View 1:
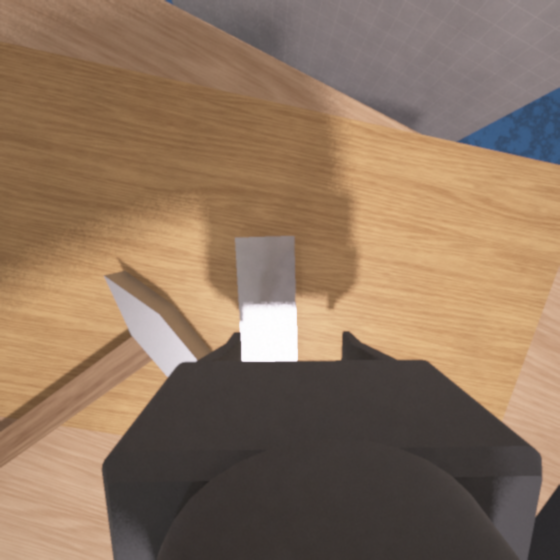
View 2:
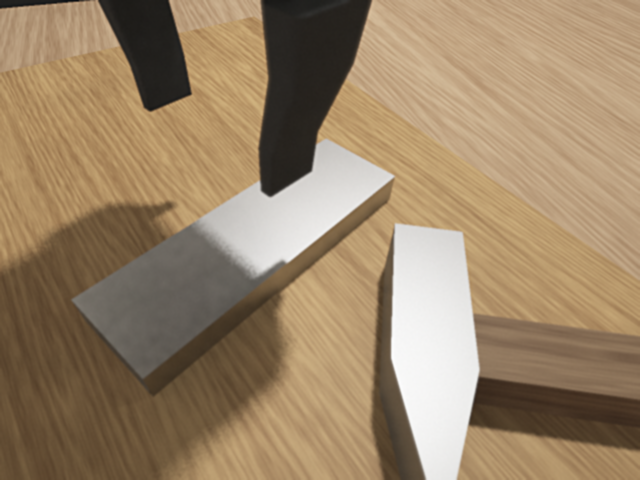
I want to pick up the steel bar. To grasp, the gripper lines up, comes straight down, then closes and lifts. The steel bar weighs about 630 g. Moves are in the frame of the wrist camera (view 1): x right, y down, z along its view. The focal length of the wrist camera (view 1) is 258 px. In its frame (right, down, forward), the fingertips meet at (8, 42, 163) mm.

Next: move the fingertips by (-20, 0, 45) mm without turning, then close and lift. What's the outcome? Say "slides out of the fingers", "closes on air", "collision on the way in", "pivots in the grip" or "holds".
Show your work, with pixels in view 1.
Open fingertips: (225, 332) and (303, 331)
Their height above the table: 6 mm
Way in: clear.
The fingers overlap it by 8 mm from their tips.
Width at the pads: 43 mm
Once gripped, the pads press on it head-on.
Weight: about 630 g
Center of mass: (268, 323), 7 mm horizontally from the middle of where it's gripped
The pads can hold that.
Answer: holds

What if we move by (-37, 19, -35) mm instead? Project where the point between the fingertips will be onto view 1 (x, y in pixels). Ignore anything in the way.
(221, 404)

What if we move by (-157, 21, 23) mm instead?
(73, 367)

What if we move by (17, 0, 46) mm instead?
(310, 331)

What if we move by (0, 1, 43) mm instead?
(289, 333)

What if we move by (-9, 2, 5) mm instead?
(277, 348)
